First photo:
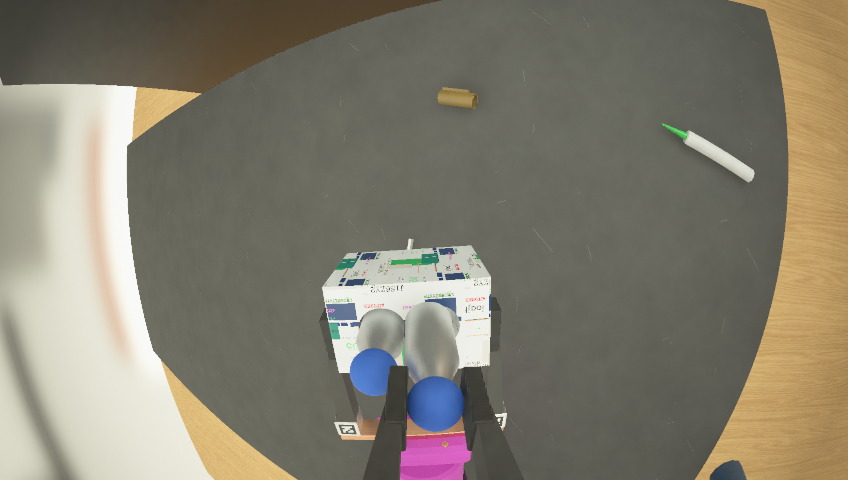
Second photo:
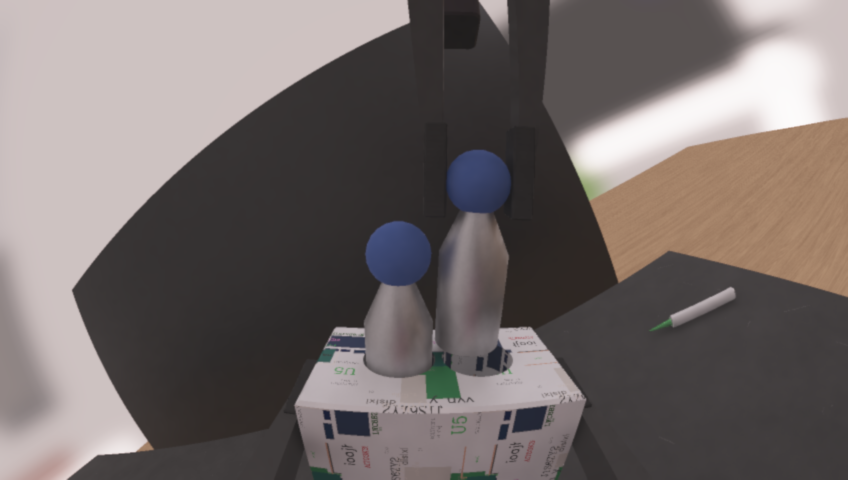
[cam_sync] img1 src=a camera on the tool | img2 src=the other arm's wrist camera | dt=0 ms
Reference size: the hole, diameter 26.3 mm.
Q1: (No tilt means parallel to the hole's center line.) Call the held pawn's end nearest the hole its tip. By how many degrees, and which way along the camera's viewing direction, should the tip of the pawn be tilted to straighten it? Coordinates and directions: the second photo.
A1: 5° toward the camera

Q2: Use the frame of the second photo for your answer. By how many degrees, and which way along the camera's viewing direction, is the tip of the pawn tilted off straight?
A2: 5° away from the camera

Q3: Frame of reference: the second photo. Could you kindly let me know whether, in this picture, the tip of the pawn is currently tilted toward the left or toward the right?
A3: The tip is tilted toward the left.

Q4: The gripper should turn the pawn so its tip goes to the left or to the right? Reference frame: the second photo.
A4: So the tip goes to the right.

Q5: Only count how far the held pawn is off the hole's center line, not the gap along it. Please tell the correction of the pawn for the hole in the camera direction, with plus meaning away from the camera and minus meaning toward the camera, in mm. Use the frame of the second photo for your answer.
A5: -5.3 mm

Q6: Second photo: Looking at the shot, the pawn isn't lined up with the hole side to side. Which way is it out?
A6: Left

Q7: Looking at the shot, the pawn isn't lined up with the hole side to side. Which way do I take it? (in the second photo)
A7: Right

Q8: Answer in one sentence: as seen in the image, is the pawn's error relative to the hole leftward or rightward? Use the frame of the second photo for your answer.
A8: Its error is leftward.
